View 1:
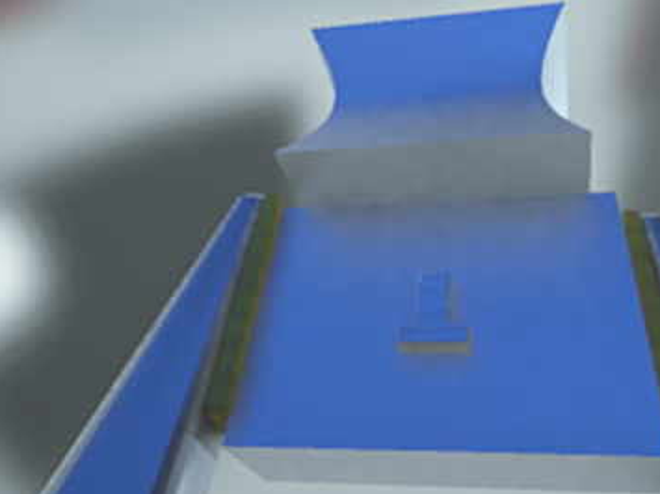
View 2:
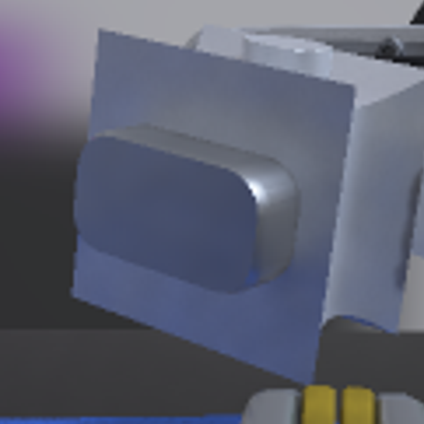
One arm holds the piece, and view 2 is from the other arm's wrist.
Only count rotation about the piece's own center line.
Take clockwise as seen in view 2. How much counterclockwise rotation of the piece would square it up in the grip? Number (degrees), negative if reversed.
9.9

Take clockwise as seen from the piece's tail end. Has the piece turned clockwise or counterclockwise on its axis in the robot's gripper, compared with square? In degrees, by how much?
counterclockwise, 9.9 degrees

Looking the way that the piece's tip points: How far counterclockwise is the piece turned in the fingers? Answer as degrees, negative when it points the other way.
9.9

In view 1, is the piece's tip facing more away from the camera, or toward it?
away
